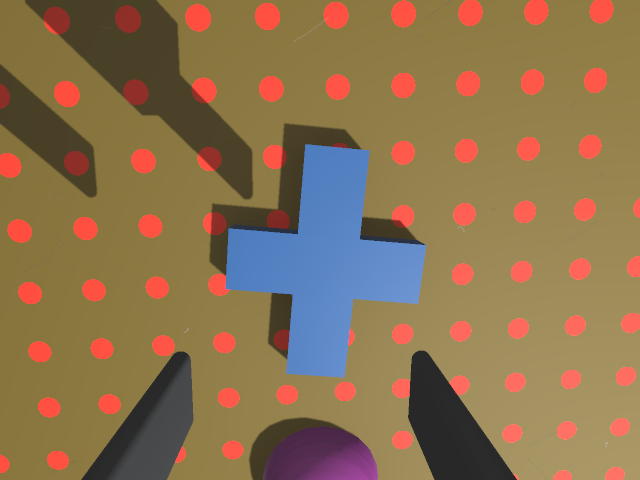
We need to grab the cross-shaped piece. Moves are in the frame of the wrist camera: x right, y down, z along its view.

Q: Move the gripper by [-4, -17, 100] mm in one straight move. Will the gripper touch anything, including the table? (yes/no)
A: yes
